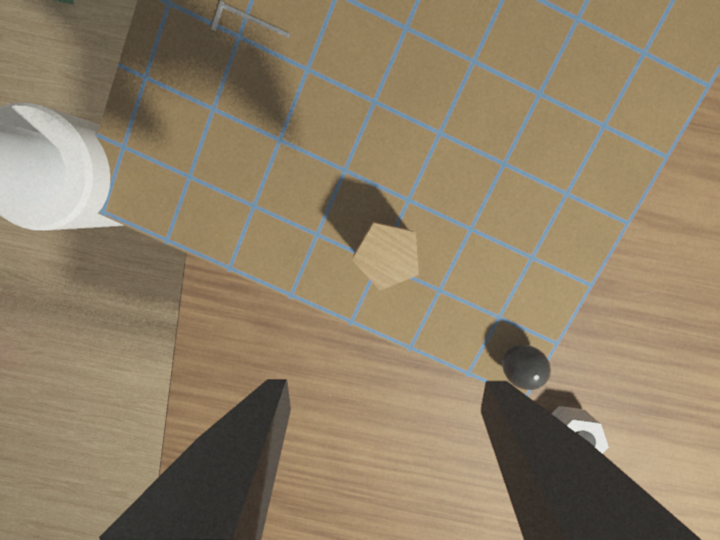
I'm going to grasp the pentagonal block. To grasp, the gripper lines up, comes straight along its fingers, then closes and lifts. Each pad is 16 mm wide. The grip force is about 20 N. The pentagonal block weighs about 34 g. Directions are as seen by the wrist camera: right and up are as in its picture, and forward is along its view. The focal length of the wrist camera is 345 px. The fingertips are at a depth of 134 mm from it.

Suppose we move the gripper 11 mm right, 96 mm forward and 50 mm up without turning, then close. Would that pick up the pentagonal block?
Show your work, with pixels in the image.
Open fingertips: [334, 267] and [447, 267]
Their height above the table: 45 mm
Way in: clear.
Between the pads: nothing. They close 3 mm short of it.
Answer: No
